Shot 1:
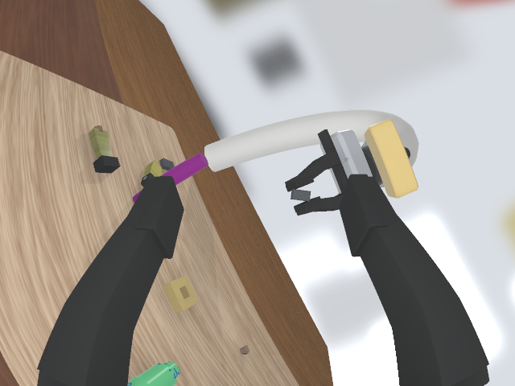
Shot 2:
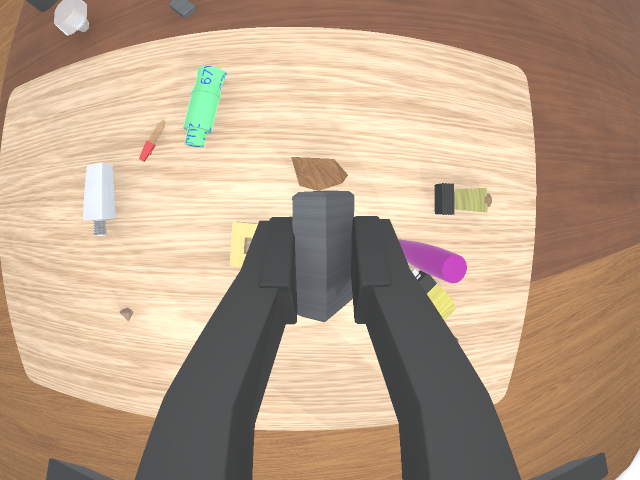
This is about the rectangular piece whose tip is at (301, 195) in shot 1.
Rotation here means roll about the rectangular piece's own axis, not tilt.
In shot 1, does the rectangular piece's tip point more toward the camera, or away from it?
Toward
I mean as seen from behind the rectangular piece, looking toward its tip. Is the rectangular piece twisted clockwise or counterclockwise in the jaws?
Counterclockwise
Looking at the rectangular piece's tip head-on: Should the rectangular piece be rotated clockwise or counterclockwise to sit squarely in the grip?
Counterclockwise
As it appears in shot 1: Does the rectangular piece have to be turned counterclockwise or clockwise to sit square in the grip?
Counterclockwise
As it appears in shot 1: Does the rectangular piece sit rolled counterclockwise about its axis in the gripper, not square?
No
